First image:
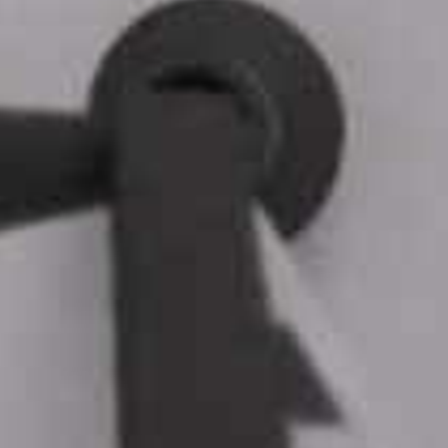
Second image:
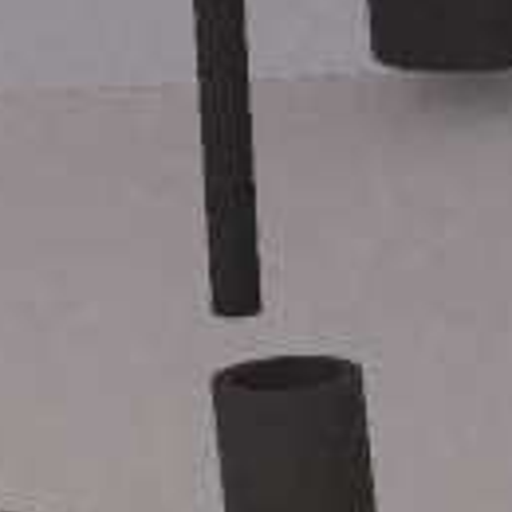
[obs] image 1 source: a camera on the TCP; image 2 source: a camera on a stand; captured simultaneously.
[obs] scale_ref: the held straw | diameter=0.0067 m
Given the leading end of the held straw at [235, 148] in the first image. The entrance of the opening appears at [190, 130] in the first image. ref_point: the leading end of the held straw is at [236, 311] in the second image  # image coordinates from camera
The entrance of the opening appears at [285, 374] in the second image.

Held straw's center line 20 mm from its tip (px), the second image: [228, 168]

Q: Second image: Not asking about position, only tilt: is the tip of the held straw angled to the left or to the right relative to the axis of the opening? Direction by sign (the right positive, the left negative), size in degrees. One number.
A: -3

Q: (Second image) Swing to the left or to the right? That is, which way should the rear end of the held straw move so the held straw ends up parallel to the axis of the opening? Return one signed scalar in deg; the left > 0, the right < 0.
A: +3
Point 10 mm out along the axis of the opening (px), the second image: [278, 303]
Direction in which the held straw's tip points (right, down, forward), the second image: [0.08, 0.98, 0.17]

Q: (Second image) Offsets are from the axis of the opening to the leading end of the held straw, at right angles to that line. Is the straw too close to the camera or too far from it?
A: Too far

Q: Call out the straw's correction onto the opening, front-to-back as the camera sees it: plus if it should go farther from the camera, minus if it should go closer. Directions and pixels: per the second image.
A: -3.4 mm
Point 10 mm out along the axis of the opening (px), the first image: [182, 132]
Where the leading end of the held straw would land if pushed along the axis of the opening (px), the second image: [243, 371]

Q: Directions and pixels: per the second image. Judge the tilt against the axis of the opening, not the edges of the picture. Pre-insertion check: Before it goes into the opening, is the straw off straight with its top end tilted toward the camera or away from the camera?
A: Its top end is tilted 2° toward the camera.
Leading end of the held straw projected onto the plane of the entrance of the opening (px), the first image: [240, 146]
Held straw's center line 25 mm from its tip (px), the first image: [206, 150]

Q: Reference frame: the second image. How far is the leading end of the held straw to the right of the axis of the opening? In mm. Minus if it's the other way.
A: -5.6

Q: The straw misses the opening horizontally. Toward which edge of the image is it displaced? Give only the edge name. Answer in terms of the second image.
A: left

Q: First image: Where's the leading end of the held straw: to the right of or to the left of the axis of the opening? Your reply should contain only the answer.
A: Right

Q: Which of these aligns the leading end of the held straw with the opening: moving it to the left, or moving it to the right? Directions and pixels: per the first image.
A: Left

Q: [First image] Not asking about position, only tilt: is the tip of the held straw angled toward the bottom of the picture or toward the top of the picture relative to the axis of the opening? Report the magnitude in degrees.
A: 1 deg down

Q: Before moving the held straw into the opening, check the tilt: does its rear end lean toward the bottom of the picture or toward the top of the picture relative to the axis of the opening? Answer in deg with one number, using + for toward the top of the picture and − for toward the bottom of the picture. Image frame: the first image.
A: +1
